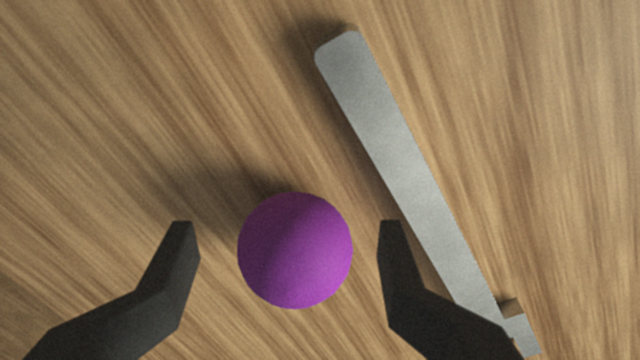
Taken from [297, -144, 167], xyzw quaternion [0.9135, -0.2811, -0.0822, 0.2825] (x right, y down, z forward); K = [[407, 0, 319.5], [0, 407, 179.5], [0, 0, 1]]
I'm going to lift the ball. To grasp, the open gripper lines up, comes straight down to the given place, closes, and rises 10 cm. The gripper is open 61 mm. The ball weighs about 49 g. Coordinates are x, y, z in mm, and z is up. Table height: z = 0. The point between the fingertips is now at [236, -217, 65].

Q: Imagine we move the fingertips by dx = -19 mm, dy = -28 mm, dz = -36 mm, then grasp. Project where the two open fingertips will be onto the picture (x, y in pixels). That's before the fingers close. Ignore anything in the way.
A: [227, 242] and [360, 242]

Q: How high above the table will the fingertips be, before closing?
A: 29 mm

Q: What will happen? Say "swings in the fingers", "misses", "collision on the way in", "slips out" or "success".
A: success

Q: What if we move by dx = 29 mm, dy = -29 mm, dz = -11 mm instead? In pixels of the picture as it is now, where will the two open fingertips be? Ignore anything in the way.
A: [315, 236] and [479, 235]

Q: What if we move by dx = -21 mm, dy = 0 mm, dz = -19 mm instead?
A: [168, 230] and [324, 229]
